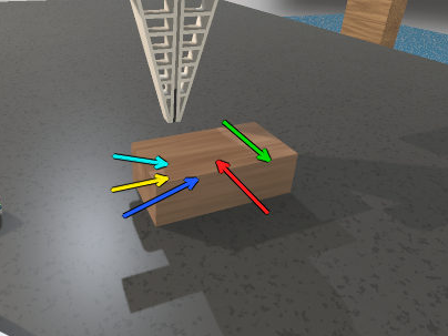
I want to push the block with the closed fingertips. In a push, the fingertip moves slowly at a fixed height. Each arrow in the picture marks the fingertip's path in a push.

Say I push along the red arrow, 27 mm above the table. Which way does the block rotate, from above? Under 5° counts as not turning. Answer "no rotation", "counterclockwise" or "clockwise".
no rotation
